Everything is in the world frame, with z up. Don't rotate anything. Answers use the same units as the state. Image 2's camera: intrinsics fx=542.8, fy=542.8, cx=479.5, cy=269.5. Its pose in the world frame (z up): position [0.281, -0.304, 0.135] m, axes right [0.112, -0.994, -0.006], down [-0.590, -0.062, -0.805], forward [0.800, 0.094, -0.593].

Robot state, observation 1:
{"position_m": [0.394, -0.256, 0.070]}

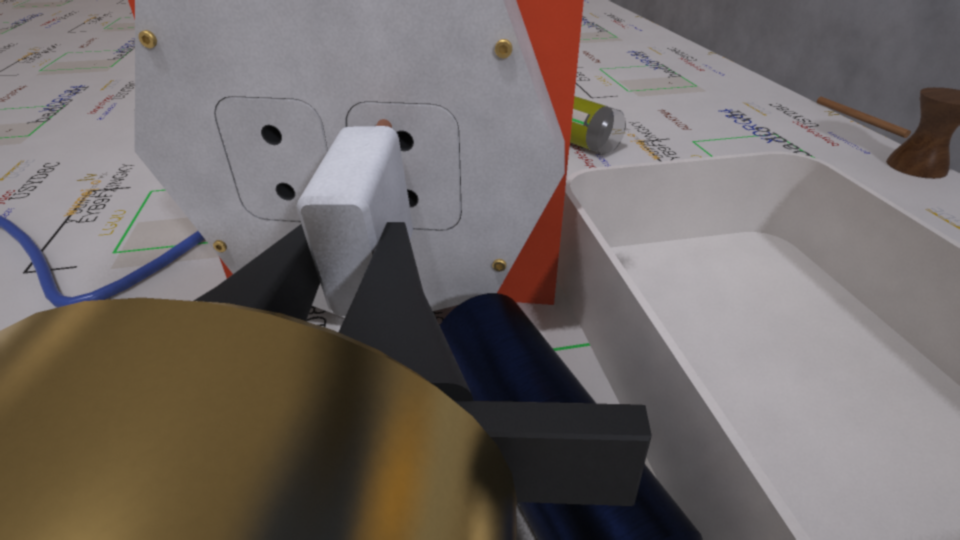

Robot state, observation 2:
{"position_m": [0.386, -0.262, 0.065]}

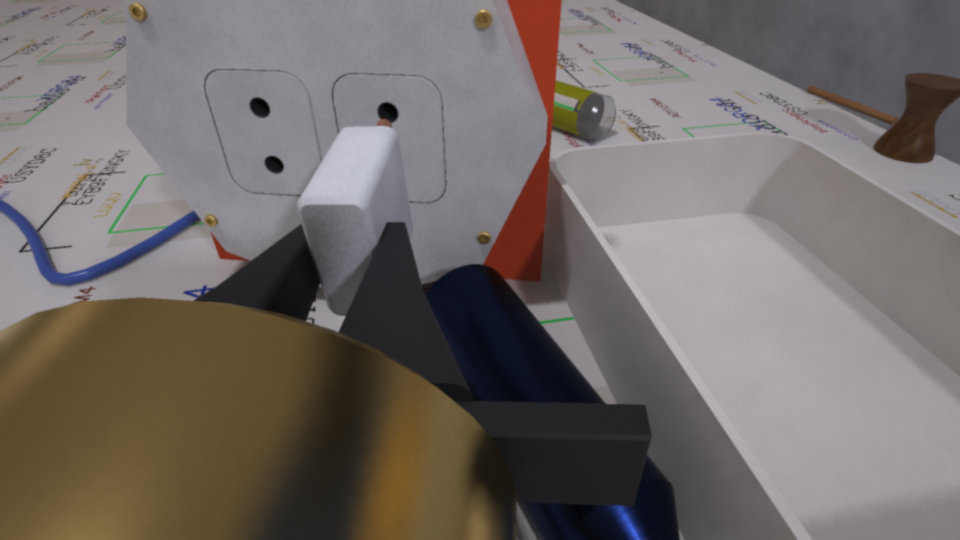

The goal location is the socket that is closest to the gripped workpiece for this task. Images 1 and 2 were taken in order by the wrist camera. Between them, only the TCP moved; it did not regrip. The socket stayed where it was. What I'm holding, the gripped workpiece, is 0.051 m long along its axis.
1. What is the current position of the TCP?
[0.386, -0.262, 0.065]
